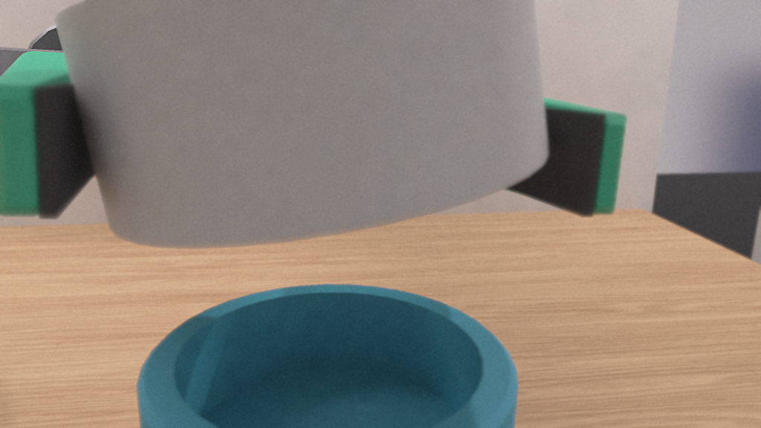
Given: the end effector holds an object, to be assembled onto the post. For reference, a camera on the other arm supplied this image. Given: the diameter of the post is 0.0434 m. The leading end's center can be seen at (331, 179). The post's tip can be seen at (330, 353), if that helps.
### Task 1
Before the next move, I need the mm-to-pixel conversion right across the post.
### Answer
8.5
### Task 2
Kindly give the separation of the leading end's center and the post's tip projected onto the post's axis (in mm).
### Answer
20.1 mm
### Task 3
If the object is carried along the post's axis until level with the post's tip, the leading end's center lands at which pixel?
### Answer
(331, 336)
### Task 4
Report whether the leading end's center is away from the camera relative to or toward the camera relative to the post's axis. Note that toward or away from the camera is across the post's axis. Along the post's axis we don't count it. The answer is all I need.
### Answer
away
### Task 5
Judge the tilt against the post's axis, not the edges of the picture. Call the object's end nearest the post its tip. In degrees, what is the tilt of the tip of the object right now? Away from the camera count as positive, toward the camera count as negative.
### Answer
-3°
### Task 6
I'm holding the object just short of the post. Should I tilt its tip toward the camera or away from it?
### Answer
Away from the camera.
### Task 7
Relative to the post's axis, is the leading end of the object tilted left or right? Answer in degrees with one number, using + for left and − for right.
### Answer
-10
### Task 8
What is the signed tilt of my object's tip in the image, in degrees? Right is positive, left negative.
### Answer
10°
